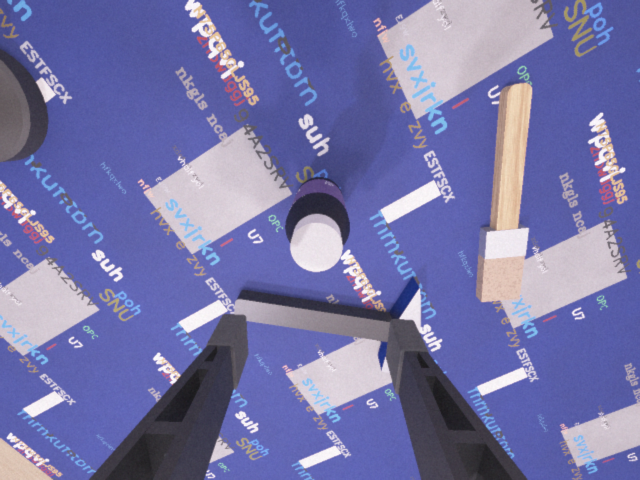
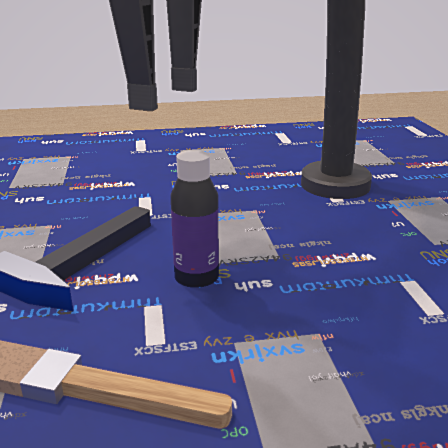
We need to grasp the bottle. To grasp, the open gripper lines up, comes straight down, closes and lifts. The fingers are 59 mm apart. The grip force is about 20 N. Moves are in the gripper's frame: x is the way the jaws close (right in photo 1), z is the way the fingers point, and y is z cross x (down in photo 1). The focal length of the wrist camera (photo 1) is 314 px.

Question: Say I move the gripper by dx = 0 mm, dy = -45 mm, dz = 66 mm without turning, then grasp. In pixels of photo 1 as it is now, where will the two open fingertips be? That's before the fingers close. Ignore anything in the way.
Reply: (269, 197) and (373, 200)

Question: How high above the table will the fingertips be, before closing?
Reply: 99 mm

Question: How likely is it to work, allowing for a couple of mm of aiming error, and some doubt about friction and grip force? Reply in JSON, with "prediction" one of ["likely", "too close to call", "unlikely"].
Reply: {"prediction": "unlikely"}

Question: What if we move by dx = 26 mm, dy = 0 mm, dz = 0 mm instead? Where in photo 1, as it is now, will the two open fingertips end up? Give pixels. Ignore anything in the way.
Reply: (308, 337) and (448, 341)

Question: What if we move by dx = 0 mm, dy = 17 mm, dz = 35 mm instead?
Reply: (264, 322) and (372, 325)

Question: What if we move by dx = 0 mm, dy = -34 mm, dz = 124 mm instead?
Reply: (282, 196) and (360, 198)

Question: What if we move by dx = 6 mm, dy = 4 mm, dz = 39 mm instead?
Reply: (276, 297) and (384, 300)

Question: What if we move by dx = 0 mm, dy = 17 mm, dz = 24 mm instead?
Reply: (260, 333) and (375, 337)

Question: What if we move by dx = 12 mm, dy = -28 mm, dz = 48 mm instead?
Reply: (288, 236) and (397, 239)

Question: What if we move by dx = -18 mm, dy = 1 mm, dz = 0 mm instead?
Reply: (206, 335) and (345, 339)

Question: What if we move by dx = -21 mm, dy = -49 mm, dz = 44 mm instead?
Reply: (220, 198) and (338, 201)
